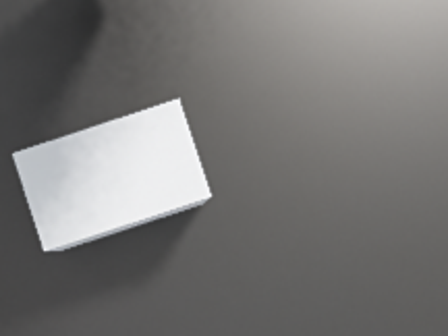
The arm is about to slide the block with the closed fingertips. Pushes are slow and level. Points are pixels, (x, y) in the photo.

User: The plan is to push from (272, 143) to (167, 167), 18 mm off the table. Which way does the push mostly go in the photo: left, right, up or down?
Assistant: left

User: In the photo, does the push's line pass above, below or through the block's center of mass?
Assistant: Through it

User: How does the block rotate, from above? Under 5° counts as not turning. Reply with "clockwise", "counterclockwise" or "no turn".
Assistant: no turn
